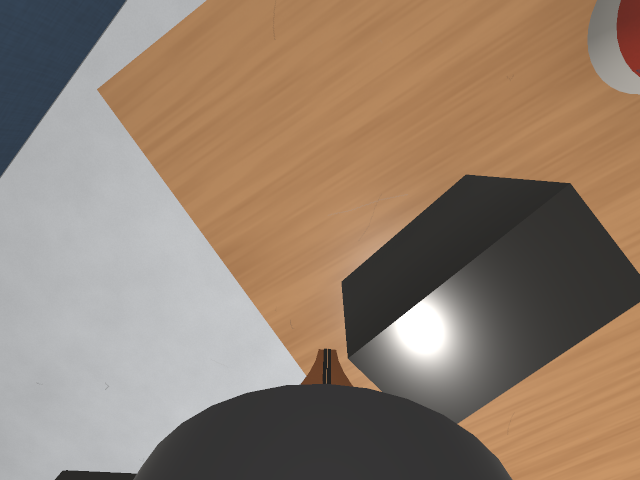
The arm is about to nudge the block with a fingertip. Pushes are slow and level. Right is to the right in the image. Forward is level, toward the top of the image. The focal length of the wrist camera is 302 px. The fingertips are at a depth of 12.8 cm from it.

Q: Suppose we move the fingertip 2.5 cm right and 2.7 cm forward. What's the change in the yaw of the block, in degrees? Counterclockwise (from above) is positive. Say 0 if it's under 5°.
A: -18

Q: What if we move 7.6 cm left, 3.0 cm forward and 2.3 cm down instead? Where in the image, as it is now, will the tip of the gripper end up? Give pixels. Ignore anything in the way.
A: (171, 269)

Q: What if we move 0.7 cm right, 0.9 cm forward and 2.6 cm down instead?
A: (341, 309)

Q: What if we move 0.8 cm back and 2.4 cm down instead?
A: (327, 341)

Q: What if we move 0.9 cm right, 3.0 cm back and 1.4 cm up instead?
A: (349, 445)

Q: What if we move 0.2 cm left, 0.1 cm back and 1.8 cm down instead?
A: (323, 336)

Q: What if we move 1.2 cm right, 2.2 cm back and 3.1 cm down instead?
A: (349, 357)
